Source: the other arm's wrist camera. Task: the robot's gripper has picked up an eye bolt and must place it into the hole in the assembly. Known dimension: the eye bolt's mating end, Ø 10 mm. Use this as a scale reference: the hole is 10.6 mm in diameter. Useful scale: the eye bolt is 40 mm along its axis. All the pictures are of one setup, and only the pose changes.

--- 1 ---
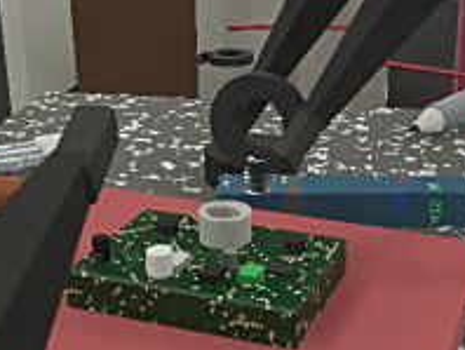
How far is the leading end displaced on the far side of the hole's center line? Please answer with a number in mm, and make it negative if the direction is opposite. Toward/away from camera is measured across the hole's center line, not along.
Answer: 7
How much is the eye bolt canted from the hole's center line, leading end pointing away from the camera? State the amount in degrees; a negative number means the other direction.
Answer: 0
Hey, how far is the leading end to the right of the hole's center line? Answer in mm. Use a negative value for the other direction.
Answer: 11

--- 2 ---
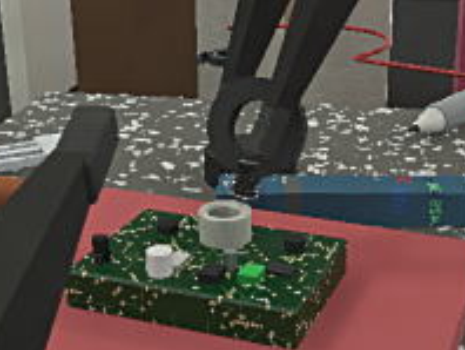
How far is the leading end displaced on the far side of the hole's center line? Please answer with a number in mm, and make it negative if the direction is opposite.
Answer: 4
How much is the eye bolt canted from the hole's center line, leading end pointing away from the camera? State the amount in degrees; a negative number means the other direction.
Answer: -13
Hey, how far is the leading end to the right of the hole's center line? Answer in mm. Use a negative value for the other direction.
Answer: 6

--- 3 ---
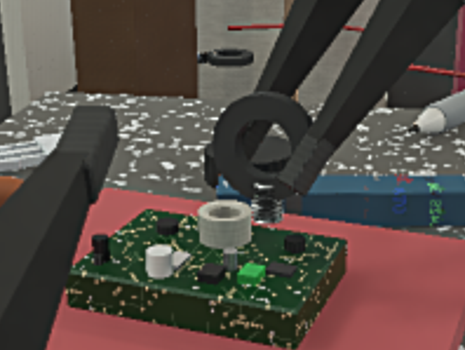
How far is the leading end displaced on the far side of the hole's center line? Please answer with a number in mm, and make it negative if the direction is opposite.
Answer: -16
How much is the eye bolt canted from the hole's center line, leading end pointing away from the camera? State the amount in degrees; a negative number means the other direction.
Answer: -6
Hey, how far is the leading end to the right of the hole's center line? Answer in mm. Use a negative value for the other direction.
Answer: 13

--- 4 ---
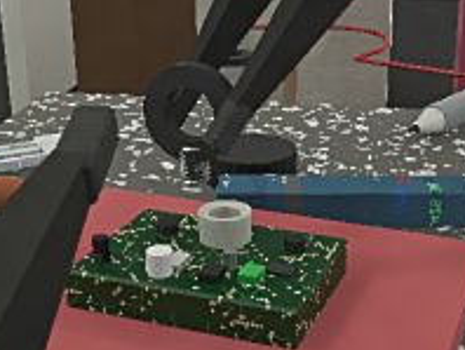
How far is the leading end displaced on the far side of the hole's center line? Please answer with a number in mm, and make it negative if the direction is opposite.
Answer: 14
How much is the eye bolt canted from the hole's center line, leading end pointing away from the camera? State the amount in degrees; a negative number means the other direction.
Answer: -2
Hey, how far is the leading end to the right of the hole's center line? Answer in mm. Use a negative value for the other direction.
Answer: -9

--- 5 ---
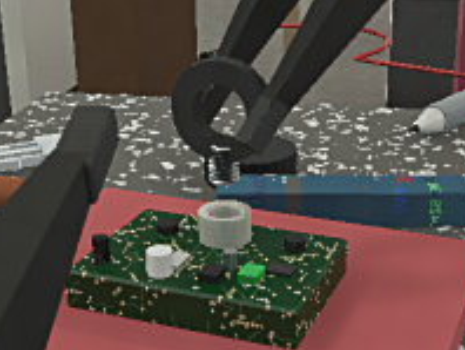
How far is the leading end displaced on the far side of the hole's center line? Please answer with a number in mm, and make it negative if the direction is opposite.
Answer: 0
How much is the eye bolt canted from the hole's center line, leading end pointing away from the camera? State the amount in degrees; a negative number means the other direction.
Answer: 0
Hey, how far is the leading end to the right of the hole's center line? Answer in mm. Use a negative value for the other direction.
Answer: 0

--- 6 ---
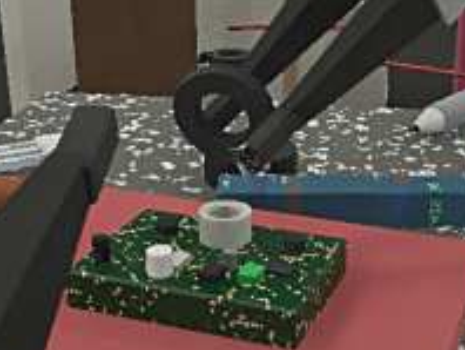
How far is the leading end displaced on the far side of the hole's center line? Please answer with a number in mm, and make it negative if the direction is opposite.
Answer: 8
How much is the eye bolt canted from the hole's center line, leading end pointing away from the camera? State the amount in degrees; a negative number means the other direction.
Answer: 7
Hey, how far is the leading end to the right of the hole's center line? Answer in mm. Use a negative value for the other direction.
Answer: 11

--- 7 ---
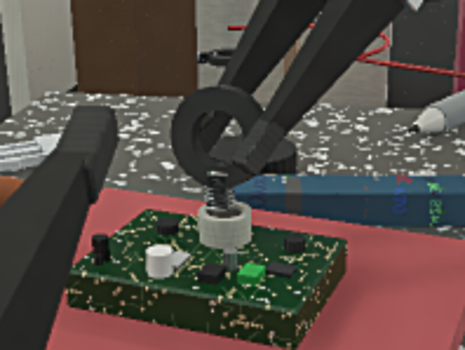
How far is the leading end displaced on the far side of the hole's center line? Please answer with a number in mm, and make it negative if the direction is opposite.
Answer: 1
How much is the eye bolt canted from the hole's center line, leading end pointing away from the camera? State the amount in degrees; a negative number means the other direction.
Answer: -8
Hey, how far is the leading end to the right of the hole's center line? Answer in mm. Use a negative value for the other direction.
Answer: -2

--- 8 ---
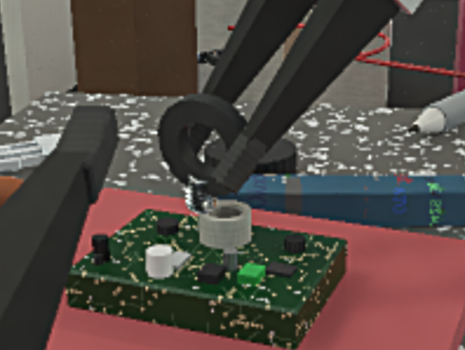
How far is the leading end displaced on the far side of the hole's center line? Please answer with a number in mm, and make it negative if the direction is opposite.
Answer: 2
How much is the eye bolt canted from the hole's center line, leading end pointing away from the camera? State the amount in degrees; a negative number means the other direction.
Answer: 13
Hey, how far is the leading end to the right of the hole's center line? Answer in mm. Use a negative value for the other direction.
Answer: -8
